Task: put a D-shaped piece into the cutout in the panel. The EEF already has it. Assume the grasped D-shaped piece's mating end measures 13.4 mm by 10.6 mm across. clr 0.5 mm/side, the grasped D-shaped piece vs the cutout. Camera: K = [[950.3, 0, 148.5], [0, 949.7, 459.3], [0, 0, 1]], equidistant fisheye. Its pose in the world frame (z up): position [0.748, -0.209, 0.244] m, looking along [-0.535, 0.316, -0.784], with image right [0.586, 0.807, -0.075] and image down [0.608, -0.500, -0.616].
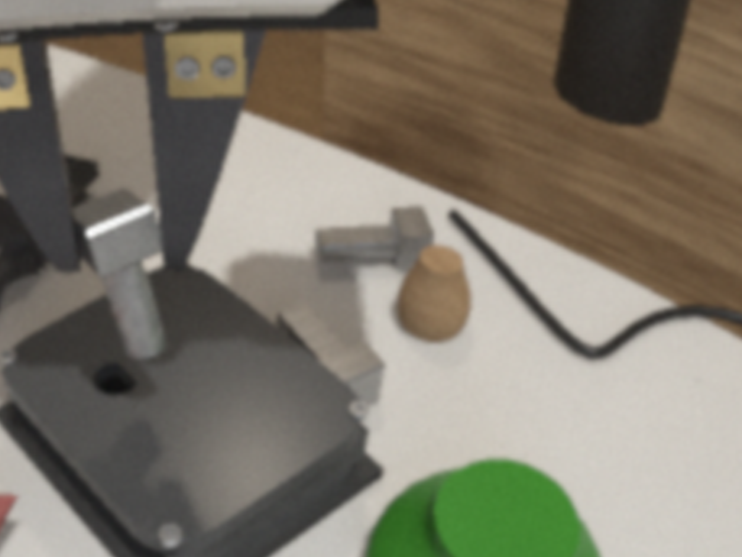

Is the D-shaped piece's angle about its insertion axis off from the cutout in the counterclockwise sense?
No.

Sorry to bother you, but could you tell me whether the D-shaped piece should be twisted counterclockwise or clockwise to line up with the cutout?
Counterclockwise

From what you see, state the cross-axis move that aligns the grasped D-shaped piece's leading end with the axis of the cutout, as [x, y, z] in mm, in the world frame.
[-14.3, -4.0, 0.0]

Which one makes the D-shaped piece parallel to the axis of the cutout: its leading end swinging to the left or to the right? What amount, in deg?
Left, 8 degrees

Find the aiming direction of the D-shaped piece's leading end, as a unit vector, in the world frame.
[0.26, 0.02, -0.97]

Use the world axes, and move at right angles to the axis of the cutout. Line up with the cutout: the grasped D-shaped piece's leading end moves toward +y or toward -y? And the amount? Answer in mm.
-y, 4.0 mm

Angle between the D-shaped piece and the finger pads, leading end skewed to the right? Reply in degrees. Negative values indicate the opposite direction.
10

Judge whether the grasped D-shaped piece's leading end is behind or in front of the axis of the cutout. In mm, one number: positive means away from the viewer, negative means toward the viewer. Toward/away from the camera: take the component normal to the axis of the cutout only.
-10.4

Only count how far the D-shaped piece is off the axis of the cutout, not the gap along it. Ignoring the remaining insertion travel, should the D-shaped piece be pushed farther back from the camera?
Yes.

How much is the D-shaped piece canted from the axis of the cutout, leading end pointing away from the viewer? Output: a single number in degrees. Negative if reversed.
-12

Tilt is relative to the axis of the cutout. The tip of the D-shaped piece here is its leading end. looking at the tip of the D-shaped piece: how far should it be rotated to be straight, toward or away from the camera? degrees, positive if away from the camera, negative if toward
+12°

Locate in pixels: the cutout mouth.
(115, 378)

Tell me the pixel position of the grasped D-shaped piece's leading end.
(147, 346)

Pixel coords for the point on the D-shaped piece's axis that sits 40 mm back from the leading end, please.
(111, 224)

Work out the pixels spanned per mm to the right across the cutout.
3.2

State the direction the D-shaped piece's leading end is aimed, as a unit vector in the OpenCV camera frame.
[0.24, 0.74, 0.63]

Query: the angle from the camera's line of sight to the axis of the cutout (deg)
44 degrees

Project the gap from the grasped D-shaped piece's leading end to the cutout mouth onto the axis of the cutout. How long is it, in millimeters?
22.1 mm

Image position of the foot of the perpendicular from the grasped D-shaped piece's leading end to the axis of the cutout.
(108, 326)

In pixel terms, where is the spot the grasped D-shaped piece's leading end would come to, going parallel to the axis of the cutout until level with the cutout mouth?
(153, 398)
